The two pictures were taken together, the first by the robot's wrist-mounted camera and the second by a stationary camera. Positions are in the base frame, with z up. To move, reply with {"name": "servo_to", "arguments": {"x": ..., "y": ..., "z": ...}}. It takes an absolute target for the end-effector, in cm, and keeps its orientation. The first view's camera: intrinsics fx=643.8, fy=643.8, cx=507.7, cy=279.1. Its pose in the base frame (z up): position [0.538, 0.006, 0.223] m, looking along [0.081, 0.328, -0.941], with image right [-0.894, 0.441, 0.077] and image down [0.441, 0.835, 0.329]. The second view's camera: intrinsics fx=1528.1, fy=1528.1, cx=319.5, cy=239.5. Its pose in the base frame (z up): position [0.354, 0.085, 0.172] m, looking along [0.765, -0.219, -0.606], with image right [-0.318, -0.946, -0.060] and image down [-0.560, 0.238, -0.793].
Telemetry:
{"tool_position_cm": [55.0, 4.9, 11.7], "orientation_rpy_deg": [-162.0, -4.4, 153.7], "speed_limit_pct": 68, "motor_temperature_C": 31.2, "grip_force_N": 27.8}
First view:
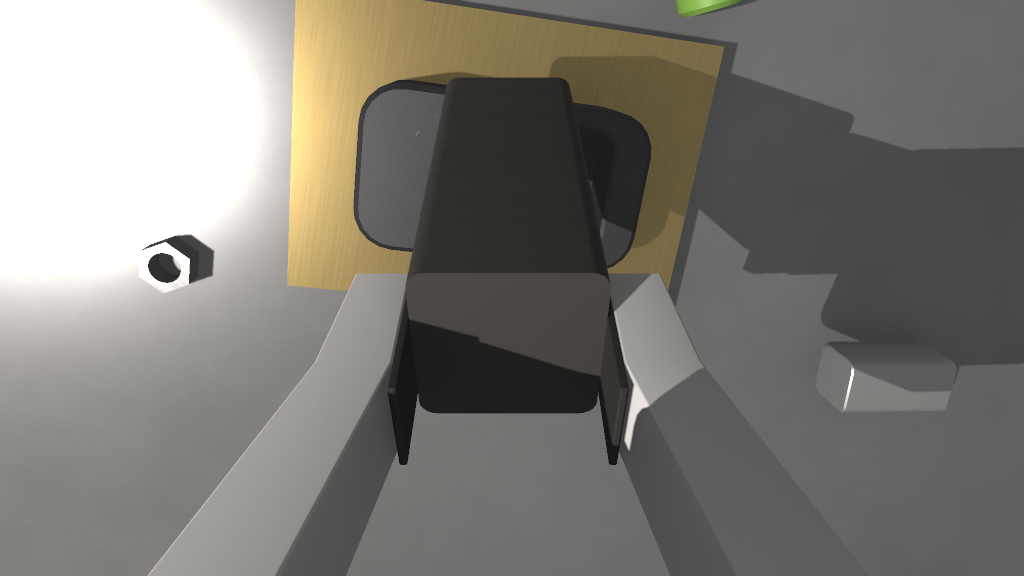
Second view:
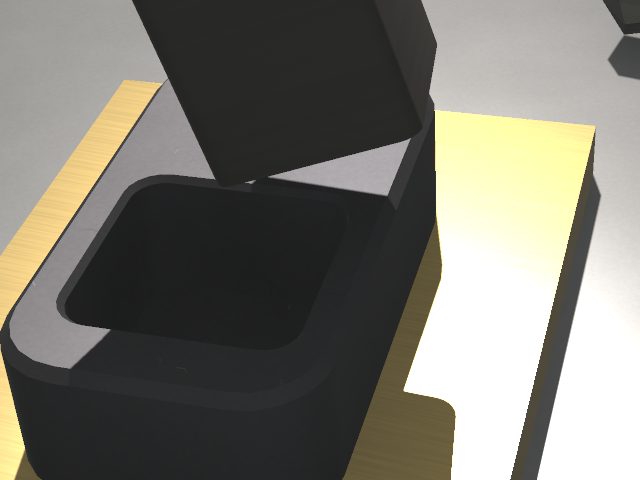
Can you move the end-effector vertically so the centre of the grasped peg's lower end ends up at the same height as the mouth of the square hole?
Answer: {"name": "servo_to", "arguments": {"x": 55.0, "y": 4.9, "z": 10.0}}
